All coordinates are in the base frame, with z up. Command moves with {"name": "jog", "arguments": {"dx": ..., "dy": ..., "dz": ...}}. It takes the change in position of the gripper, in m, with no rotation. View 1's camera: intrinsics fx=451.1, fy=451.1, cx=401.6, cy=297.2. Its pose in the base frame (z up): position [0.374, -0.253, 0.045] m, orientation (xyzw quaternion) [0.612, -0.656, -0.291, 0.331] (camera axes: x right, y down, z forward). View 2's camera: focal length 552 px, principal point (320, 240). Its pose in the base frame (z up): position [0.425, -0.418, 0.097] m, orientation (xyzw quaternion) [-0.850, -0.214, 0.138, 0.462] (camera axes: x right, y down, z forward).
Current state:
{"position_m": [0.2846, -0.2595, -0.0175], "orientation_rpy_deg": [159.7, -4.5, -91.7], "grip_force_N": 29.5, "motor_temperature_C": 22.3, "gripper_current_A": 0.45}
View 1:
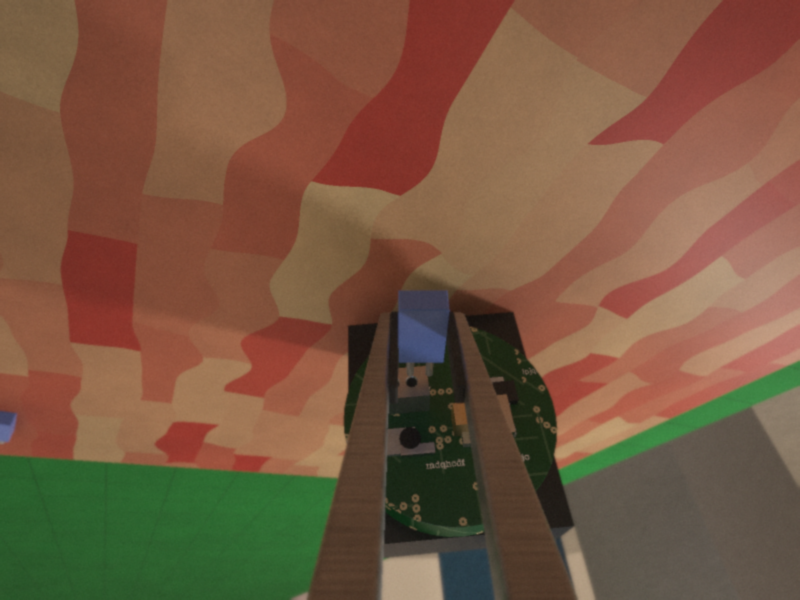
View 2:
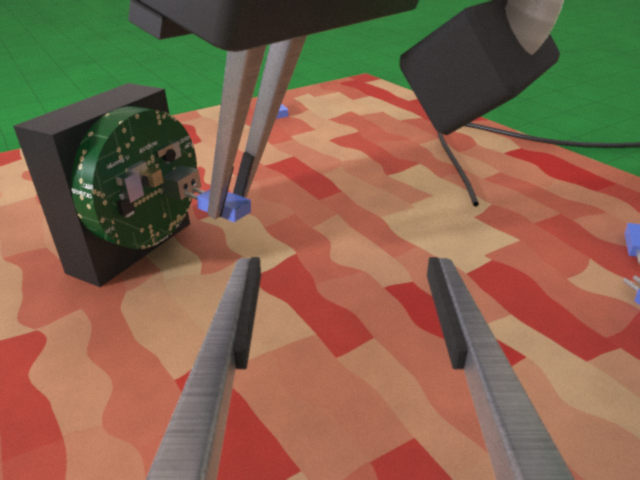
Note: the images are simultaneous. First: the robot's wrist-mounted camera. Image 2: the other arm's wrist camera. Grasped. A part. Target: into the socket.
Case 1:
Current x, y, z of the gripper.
[0.2846, -0.2595, -0.0175]

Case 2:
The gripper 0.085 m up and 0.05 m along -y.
{"name": "jog", "arguments": {"dx": 0.0000, "dy": -0.0500, "dz": 0.0850}}
